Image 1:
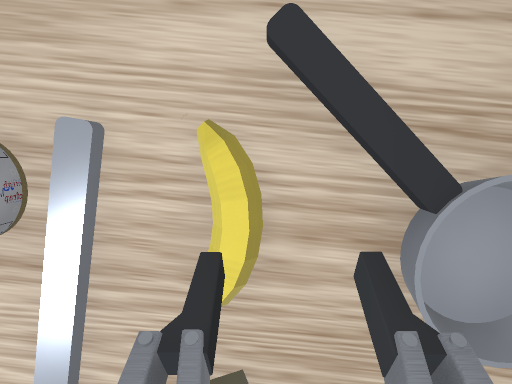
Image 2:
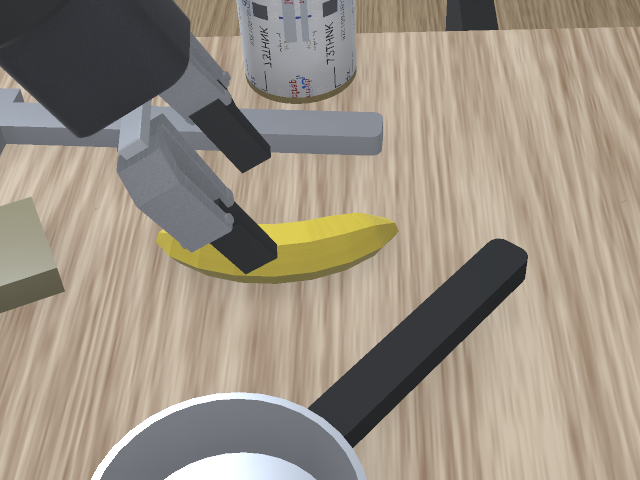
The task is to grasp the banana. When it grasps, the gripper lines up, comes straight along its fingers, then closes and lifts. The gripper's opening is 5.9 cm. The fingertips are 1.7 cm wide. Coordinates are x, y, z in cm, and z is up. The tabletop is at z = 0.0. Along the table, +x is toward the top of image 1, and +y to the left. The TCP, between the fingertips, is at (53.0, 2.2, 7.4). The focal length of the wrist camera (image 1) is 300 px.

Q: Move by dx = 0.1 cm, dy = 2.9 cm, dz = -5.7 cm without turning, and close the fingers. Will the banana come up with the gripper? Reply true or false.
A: true

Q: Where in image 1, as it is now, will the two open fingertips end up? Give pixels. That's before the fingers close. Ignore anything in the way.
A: (191, 229) and (284, 228)
